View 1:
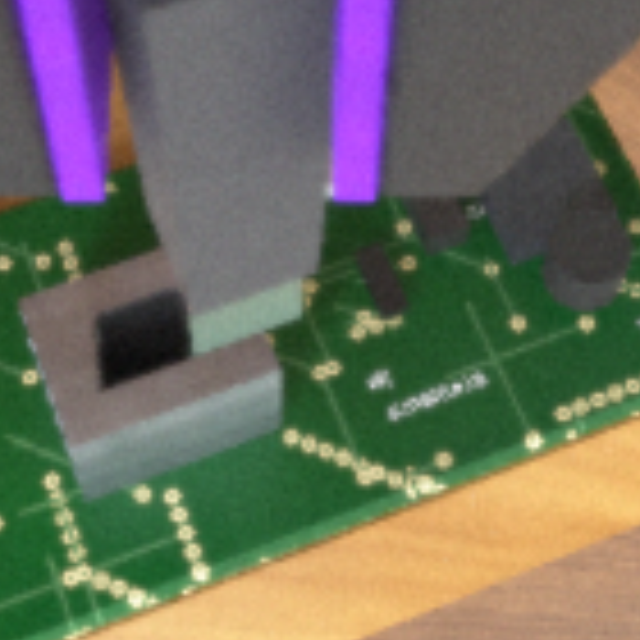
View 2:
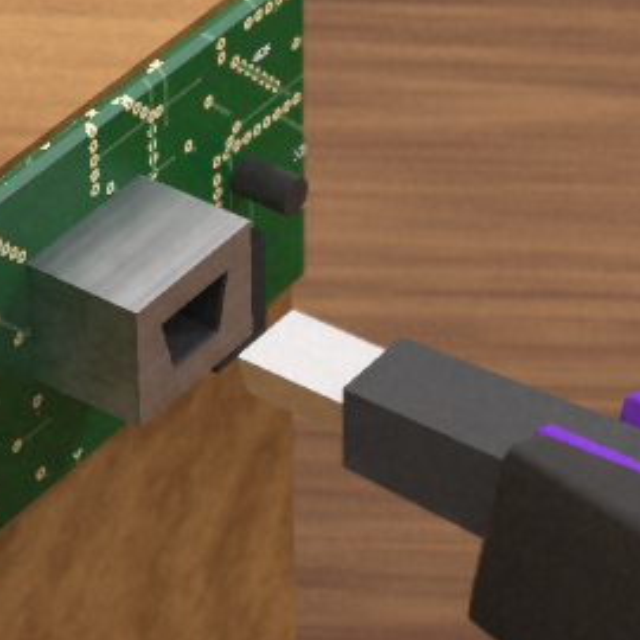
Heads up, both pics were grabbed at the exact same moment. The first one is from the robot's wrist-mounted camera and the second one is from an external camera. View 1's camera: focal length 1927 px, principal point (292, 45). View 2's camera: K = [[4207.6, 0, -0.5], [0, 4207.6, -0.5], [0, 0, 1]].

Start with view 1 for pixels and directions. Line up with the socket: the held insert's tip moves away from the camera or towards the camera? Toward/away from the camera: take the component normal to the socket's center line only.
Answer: away
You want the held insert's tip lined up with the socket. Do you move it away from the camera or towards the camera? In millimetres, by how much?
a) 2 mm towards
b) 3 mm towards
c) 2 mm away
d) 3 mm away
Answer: d
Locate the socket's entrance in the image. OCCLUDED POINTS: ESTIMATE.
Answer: (148, 334)
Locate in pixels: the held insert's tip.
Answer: (236, 309)
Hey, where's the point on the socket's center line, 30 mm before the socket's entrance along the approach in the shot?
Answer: (110, 104)
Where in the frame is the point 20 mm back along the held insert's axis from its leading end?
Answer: (226, 150)
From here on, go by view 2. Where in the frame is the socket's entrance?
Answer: (195, 324)
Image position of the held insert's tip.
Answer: (264, 353)
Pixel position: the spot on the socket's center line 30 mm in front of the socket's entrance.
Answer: (529, 473)
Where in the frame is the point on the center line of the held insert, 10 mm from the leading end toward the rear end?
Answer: (377, 403)
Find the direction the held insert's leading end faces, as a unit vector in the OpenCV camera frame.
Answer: [-0.77, -0.32, 0.55]
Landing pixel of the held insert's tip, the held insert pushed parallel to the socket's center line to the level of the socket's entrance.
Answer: (157, 305)
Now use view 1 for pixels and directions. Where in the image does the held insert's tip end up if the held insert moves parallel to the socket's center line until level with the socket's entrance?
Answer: (239, 372)
